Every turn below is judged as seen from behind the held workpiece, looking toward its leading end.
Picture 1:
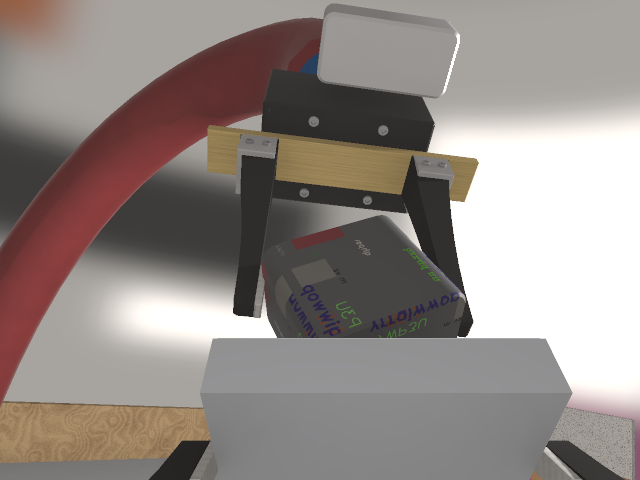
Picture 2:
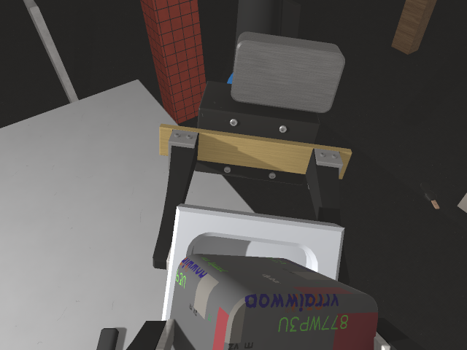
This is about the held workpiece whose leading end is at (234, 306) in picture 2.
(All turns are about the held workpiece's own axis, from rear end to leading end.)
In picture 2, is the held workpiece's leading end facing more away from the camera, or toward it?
Away
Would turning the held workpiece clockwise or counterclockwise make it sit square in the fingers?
Counterclockwise
